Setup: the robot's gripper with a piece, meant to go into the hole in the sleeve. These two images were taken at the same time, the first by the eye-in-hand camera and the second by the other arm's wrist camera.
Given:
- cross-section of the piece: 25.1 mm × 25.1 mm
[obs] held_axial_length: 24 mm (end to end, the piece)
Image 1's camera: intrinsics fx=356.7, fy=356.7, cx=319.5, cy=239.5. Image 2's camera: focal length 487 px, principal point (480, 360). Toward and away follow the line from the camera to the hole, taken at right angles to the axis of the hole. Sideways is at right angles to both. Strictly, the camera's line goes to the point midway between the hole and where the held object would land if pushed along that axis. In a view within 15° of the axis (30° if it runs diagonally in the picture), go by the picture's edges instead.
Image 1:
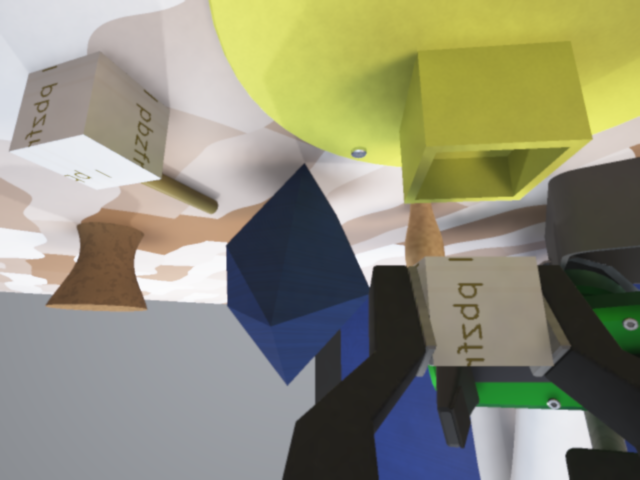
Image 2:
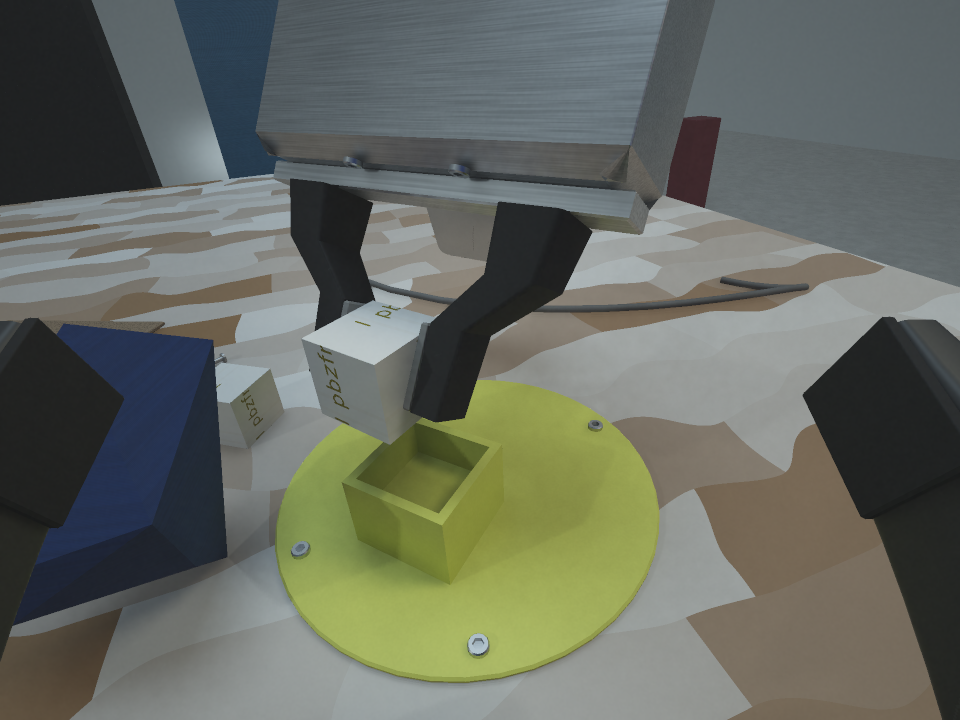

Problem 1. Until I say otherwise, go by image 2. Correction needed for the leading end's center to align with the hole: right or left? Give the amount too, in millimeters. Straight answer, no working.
Right, 8 mm
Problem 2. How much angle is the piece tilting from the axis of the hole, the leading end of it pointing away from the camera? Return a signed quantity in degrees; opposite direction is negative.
0
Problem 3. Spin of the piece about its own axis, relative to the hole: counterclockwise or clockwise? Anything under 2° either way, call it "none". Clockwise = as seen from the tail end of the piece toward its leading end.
Clockwise
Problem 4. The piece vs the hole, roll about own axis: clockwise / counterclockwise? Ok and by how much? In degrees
Clockwise, 5°
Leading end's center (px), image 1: (459, 266)
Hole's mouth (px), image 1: (480, 177)
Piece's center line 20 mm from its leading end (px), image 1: (467, 347)
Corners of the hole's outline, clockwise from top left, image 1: (436, 152), (570, 146), (513, 196), (414, 199)
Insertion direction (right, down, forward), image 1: [0.00, -0.96, 0.26]
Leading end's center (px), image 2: (387, 403)
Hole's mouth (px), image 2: (424, 462)
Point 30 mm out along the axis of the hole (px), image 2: (412, 380)
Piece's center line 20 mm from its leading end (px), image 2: (375, 340)
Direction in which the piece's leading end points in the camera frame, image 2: [0.05, 0.85, 0.53]
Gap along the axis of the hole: 23 mm
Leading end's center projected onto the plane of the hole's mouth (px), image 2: (399, 464)
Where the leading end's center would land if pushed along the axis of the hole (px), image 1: (450, 184)
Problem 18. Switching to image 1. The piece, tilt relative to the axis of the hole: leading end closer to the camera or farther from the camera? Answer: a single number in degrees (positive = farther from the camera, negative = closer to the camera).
0
